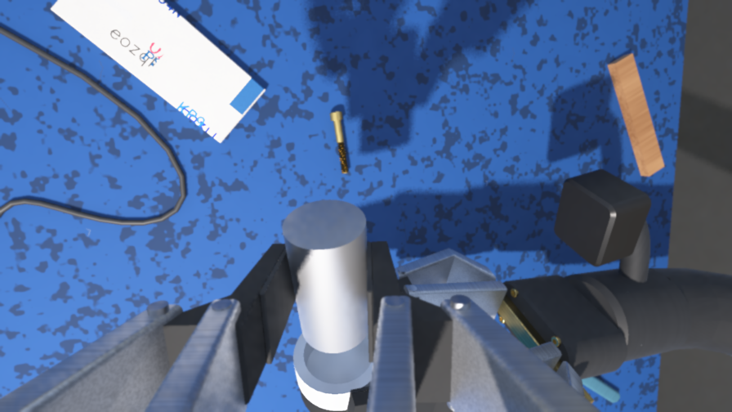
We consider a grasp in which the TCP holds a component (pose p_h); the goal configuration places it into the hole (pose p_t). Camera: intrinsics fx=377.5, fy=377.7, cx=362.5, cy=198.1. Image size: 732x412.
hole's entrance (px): (338, 350)
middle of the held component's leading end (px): (336, 322)
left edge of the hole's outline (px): (303, 355)
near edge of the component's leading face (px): (339, 352)
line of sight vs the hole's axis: 35°
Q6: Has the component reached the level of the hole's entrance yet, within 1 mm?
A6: no
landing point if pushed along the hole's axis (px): (340, 363)
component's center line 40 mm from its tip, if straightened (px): (327, 244)
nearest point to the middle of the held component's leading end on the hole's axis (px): (334, 309)
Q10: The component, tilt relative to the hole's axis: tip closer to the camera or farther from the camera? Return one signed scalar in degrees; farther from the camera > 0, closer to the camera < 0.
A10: 0
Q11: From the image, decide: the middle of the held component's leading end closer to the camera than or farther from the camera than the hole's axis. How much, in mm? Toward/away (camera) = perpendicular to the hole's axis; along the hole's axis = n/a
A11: closer, 6.6 mm
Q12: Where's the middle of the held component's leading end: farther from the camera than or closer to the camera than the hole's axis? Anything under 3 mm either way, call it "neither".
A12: closer
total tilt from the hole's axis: 0°
